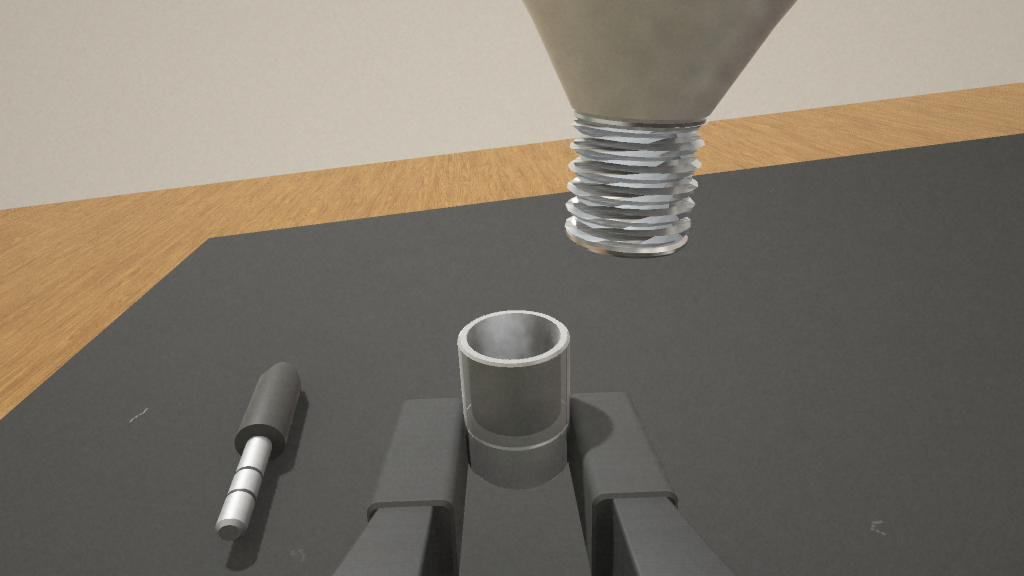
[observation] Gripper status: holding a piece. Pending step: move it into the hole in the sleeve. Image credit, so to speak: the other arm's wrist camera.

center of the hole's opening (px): (513, 334)
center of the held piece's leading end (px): (625, 237)
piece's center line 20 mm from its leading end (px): (646, 46)
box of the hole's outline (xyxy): [466, 313, 560, 359]
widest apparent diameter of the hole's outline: 94 px
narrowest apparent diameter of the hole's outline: 46 px
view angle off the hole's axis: 60.7°
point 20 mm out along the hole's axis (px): (508, 213)
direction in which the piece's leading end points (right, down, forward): [-0.03, 0.91, 0.41]
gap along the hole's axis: 22.7 mm
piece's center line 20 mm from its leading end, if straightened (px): (633, 46)
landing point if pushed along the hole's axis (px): (617, 403)

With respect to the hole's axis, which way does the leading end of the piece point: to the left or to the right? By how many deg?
left, 3.6°

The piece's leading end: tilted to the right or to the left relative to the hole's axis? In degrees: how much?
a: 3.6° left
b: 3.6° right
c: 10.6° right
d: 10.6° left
a

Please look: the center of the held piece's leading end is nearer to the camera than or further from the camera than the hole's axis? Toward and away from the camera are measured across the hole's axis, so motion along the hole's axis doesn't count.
nearer

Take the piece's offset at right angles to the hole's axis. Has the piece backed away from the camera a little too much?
No
